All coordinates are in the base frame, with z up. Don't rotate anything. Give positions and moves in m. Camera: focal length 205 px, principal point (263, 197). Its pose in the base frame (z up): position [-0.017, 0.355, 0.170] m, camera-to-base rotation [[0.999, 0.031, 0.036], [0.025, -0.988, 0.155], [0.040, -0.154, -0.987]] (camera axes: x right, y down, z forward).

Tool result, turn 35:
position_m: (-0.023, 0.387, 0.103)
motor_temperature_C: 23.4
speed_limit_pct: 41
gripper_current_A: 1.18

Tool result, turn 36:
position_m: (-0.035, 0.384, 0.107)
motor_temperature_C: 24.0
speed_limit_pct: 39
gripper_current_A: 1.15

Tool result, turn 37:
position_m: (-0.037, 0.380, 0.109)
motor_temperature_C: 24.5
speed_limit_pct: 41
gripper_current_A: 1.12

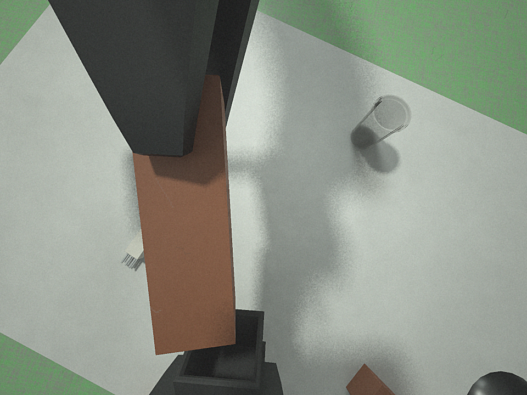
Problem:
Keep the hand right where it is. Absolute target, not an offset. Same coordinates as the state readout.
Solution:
(-0.037, 0.380, 0.109)
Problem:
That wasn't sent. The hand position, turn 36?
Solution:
(-0.035, 0.384, 0.107)
